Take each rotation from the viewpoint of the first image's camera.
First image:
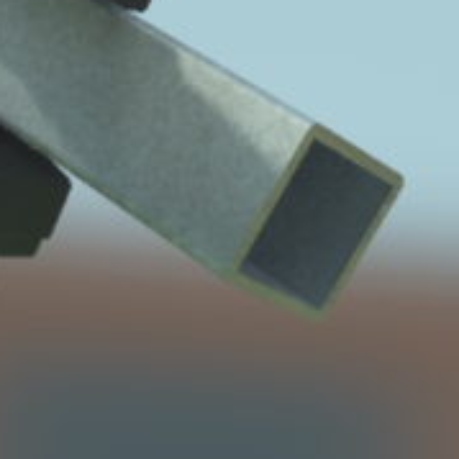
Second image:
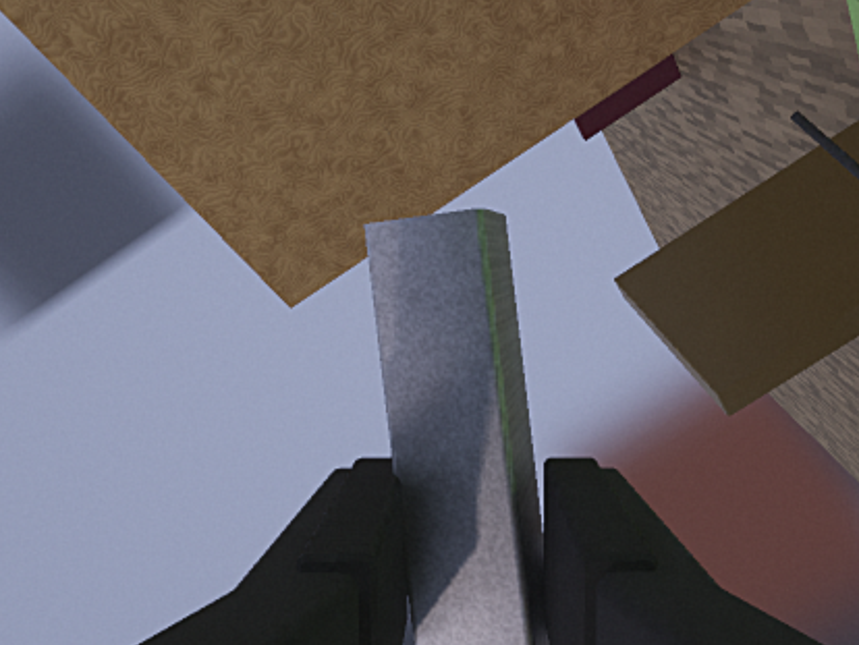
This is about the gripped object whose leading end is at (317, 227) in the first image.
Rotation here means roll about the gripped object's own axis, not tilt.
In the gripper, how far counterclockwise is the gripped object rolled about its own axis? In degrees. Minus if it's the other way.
-14

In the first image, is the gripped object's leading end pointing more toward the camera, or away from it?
toward
